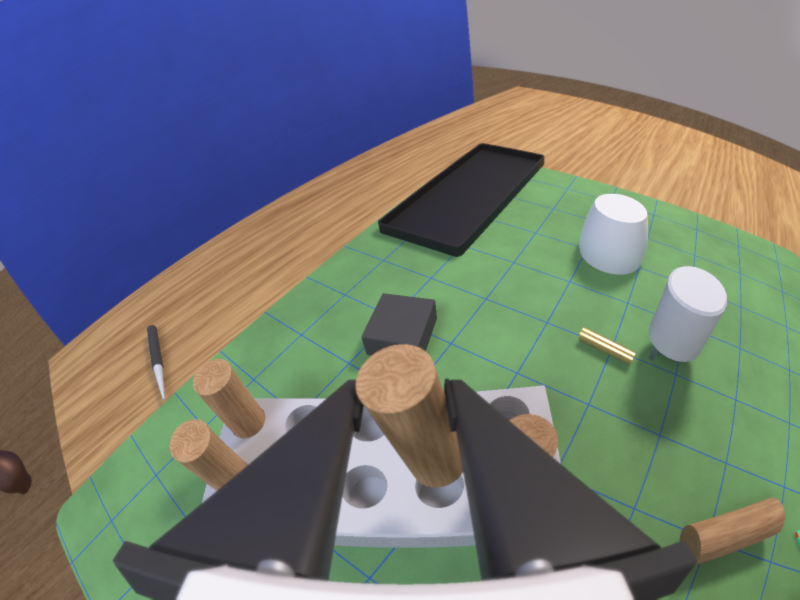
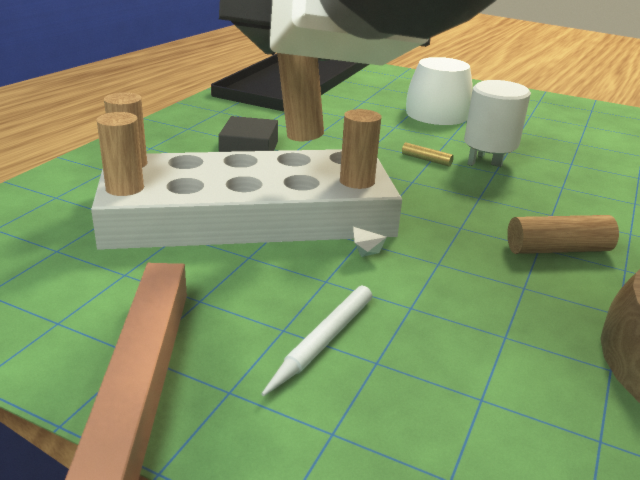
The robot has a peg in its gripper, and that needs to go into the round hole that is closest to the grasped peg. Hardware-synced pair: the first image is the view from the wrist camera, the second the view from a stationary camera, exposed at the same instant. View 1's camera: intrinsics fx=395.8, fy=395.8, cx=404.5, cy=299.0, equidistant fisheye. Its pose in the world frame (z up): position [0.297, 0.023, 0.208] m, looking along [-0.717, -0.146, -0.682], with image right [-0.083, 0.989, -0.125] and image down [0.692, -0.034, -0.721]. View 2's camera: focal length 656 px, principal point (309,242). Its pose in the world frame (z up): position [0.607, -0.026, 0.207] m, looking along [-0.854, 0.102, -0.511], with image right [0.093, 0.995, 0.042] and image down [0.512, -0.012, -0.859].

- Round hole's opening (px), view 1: (439,485)
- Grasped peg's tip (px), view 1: (438,461)
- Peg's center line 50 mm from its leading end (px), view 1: (405,397)
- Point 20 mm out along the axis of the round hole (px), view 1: (437,470)
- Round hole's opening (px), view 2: (301,182)
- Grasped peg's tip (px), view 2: (305,133)
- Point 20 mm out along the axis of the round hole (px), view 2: (302,153)
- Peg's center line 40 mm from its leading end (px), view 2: (298,68)
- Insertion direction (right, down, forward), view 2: [-0.04, 0.86, 0.51]
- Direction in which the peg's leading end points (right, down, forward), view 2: [0.09, 0.84, 0.53]
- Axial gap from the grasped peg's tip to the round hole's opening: 33.2 mm
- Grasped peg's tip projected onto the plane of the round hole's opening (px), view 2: (303,183)
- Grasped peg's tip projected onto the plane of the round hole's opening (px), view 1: (442,487)

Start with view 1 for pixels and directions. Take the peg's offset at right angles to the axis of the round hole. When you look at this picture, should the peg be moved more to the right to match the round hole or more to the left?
left

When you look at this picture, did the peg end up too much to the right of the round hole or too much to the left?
right

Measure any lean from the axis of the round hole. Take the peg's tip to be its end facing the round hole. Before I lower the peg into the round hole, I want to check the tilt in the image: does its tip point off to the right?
Yes

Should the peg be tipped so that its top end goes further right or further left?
right

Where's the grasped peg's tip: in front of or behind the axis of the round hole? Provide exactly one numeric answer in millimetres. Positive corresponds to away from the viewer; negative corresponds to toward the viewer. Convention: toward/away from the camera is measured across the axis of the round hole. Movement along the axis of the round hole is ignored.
-1.6

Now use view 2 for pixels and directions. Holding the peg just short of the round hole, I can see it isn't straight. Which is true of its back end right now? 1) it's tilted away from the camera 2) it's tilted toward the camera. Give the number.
2

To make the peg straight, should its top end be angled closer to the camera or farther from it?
It should be angled farther from the camera.
